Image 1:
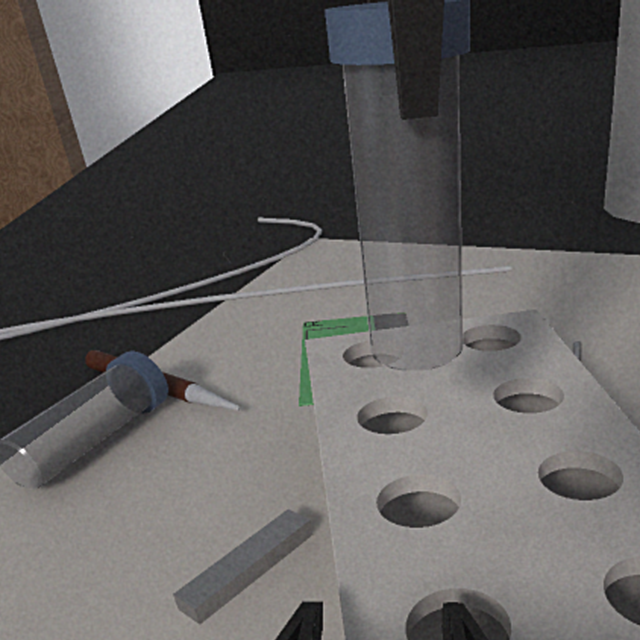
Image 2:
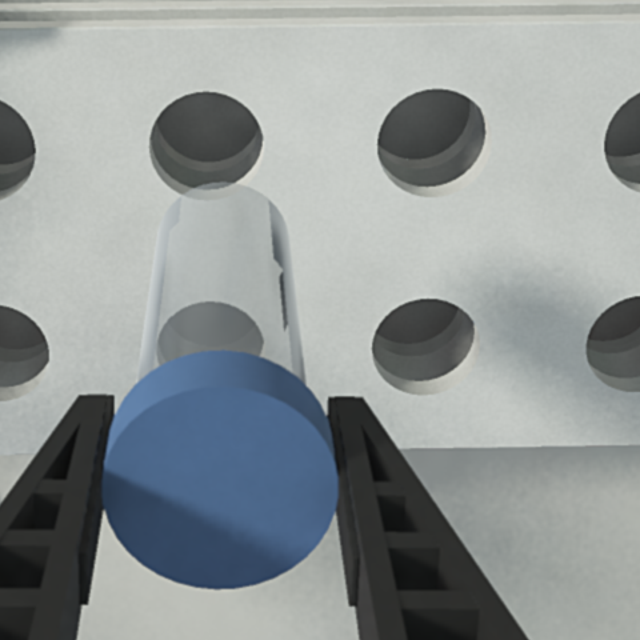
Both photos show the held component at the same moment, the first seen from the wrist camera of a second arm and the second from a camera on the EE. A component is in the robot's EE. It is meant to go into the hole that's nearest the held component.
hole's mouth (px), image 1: (418, 499)
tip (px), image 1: (417, 351)
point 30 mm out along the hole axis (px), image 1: (412, 400)
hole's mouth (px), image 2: (206, 146)
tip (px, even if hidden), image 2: (223, 242)
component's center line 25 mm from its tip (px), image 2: (222, 312)
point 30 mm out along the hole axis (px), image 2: (203, 204)
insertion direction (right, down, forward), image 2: [-0.01, -0.32, 0.95]
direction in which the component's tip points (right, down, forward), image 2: [-0.01, -0.32, 0.95]
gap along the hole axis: 40.8 mm
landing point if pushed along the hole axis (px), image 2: (224, 158)
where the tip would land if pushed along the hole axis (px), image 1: (425, 490)

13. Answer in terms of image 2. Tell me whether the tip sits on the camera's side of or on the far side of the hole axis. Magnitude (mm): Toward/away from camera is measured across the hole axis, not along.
2.2 mm to the far side

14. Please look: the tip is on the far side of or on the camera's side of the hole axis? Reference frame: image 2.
far side
